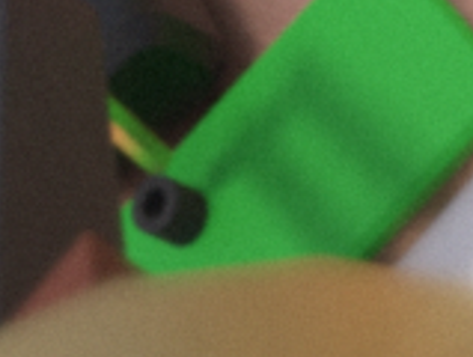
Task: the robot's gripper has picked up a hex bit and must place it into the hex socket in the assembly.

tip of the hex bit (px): [161, 161]
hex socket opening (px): [153, 203]
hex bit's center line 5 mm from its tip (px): [137, 139]
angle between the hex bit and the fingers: 65 degrees
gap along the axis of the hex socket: 2.7 mm
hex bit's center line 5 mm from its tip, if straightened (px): [131, 147]
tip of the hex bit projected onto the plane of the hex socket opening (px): [176, 168]

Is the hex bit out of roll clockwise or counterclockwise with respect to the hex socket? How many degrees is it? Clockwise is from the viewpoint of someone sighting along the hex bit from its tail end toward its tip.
Can't tell exactly from this view: probably between 17 degrees clockwise and 12 degrees counterclockwise. I'd look again from closer, or from another side.

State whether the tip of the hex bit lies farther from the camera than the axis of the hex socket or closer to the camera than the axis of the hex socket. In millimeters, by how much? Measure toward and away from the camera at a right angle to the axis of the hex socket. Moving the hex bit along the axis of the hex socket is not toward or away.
1.3 mm closer

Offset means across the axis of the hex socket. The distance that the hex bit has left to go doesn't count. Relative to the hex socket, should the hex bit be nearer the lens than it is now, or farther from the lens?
Farther

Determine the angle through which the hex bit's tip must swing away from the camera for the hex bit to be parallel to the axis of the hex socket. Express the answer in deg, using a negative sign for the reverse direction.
-4

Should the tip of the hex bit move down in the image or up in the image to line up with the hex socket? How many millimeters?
4.7 mm down

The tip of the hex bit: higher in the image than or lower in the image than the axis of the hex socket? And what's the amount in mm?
4.7 mm higher
